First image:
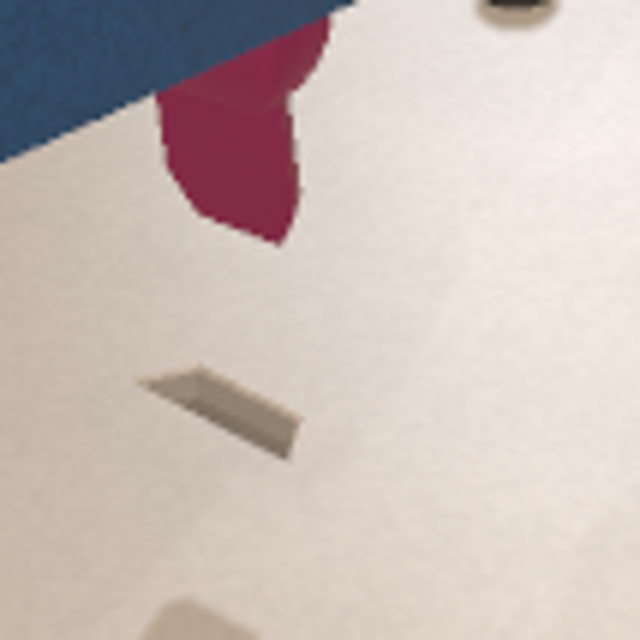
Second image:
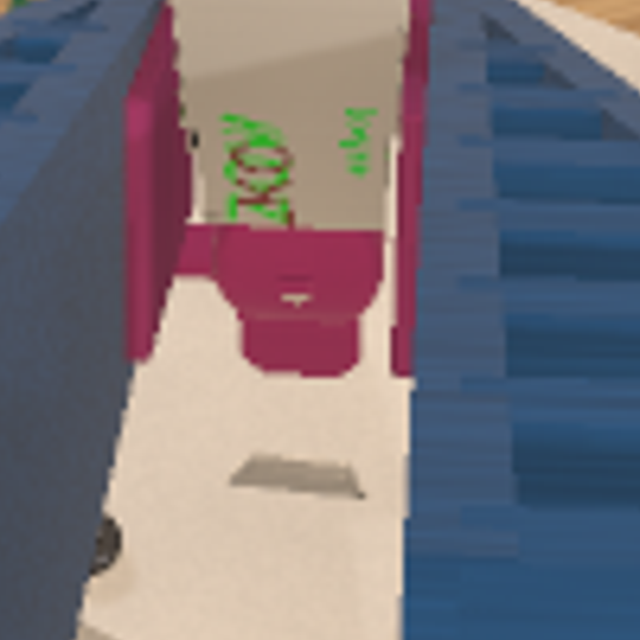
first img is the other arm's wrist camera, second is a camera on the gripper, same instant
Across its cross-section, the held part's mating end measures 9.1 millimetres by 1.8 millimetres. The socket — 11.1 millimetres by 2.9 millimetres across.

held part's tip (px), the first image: (246, 225)
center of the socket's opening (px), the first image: (227, 404)
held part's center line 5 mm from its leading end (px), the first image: (235, 148)
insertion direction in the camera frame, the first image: [0.09, 0.90, 0.43]
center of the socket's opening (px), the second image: (298, 474)
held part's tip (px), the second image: (302, 369)
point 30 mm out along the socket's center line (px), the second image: (299, 228)
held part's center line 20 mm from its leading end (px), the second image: (297, 206)
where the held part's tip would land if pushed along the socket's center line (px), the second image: (301, 446)
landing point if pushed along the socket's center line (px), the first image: (259, 380)
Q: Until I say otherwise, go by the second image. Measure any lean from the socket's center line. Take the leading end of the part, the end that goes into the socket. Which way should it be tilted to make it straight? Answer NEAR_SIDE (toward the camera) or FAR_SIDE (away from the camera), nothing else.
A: NEAR_SIDE
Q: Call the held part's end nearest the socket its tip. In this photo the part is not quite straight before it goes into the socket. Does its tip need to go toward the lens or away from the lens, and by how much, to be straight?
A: Toward the lens, 2°
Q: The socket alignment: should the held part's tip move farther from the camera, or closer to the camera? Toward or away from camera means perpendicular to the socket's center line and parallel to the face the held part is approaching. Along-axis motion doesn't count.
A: closer
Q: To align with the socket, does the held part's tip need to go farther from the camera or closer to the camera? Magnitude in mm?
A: 3 mm closer
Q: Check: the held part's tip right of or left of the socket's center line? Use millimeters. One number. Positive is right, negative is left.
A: 0
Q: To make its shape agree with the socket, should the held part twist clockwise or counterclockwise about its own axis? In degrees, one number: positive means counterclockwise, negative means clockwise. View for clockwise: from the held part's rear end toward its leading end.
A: -3
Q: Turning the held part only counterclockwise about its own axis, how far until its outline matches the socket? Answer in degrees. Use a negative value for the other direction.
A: -3
